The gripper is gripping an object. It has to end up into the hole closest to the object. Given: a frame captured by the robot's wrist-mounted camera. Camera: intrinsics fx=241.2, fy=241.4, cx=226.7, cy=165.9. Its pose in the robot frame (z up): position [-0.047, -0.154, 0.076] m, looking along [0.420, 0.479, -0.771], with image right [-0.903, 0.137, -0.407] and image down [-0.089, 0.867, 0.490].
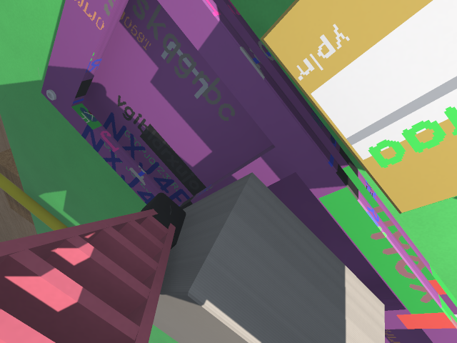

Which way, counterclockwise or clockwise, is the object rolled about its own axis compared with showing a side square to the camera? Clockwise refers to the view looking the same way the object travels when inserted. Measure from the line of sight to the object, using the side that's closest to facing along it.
Clockwise

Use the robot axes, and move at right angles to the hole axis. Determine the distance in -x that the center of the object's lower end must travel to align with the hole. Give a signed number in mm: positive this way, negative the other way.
6.4

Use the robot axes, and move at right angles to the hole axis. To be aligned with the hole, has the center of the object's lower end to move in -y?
No

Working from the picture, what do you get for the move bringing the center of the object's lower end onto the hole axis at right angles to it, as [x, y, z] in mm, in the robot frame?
[-6.4, 10.2, 0.0]

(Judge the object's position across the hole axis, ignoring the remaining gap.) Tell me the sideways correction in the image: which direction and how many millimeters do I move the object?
Right, 8.9 mm

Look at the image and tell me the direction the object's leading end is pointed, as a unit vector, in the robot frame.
[-0.04, -0.18, -0.98]

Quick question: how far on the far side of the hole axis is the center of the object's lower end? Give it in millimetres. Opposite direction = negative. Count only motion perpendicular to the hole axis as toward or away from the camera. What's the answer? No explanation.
-8.0

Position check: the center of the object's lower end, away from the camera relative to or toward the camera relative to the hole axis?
Toward

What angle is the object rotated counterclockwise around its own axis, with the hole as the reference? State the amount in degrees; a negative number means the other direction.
1

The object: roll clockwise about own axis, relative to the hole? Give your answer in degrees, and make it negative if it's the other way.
-1

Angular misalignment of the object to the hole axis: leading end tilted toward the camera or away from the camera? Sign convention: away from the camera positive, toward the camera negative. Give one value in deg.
-10

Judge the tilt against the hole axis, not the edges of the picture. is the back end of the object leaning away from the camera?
yes
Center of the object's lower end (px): (254, 254)
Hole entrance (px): (278, 263)
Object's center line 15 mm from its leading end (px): (237, 297)
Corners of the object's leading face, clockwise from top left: (161, 220), (252, 171), (384, 303), (254, 298)
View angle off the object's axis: 64°
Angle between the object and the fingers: 35°
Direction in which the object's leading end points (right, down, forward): [0.41, -0.63, 0.66]
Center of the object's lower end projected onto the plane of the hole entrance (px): (260, 239)
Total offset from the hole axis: 12.0 mm
